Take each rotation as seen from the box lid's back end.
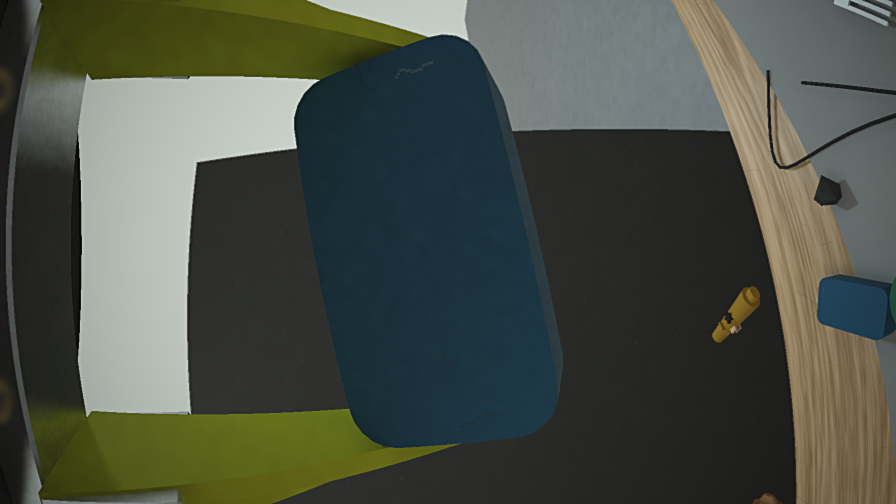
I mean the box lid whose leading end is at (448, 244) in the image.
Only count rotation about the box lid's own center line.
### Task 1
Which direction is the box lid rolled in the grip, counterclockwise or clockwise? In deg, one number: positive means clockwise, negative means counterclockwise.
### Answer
-12.8
